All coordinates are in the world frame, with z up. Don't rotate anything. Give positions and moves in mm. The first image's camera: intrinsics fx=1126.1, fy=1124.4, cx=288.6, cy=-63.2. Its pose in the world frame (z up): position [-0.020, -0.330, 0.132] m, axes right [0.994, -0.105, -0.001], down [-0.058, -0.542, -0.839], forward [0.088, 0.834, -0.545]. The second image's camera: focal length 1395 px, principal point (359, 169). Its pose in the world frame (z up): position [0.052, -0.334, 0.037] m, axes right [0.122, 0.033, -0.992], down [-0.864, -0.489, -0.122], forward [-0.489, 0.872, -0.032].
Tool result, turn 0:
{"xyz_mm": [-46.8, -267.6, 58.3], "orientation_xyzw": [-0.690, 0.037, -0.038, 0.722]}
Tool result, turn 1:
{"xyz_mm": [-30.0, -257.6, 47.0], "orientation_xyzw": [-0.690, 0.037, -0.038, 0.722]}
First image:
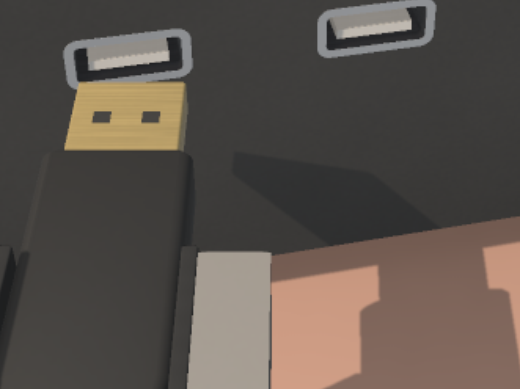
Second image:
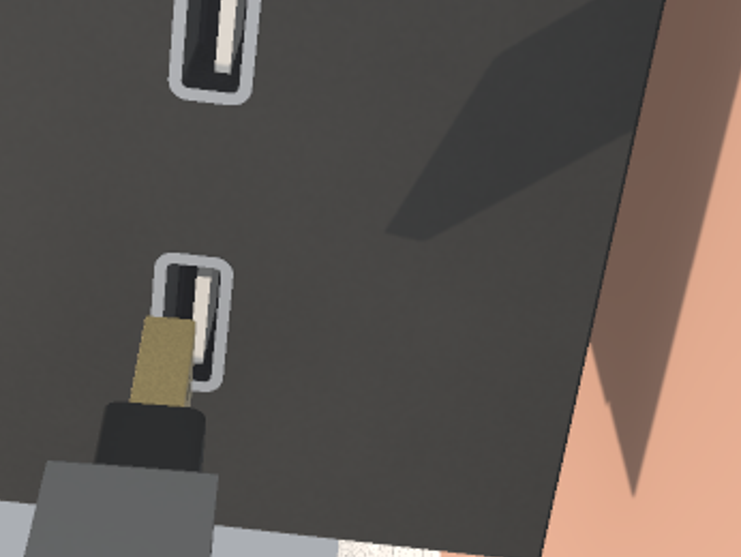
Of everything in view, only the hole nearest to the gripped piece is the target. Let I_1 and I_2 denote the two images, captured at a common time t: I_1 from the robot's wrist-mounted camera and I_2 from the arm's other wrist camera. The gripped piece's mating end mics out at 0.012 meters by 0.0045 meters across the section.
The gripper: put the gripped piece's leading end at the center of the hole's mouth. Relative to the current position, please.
[-0.7, 7.6, -0.9]

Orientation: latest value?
[-0.690, 0.037, -0.038, 0.722]

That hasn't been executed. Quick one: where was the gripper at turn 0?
[-46.8, -267.6, 58.3]
